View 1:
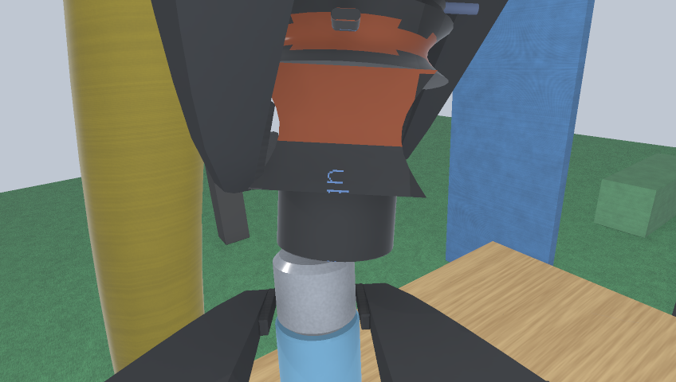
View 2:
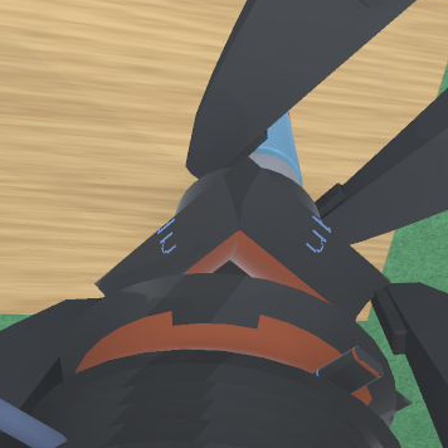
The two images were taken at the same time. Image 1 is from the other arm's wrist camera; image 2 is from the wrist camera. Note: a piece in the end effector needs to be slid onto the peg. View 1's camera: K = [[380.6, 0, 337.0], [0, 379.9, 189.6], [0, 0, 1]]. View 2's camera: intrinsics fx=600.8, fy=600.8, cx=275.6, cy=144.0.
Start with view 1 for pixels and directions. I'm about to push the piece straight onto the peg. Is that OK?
No. Swing the piece's back end 5.5 degrees to the left and 4.4 degrees toward the viewer, pivoting on its leading end. Shift the piece 6 mm to the left and 3 mm away from the viewer. Then guide it straight on.
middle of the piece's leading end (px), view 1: (335, 242)
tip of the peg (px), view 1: (313, 250)
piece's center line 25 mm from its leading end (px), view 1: (339, 154)
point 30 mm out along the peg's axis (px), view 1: (306, 148)
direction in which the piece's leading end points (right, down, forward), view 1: [-0.05, 0.99, 0.15]
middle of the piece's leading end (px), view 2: (248, 226)
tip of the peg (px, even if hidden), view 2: (259, 240)
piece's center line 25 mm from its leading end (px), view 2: (236, 309)
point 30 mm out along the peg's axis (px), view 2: (267, 341)
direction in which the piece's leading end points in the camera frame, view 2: [0.04, -0.50, 0.86]
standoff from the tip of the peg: 3 mm
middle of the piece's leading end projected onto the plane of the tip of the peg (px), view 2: (247, 217)
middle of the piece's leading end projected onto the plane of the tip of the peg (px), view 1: (335, 253)
